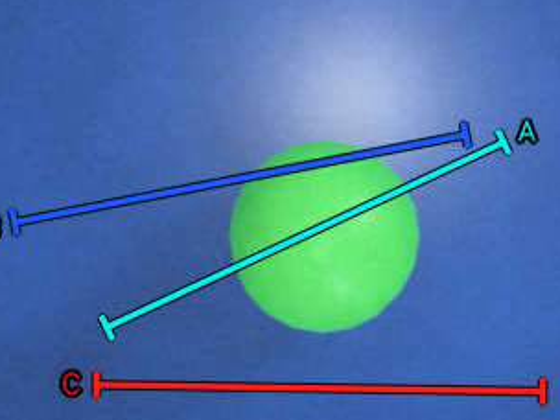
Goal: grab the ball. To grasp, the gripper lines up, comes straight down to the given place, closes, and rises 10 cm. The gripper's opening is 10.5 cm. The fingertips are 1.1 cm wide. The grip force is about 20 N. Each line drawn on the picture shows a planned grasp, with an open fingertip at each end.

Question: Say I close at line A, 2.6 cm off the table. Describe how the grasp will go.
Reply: It's held firmly, and lifts cleanly.
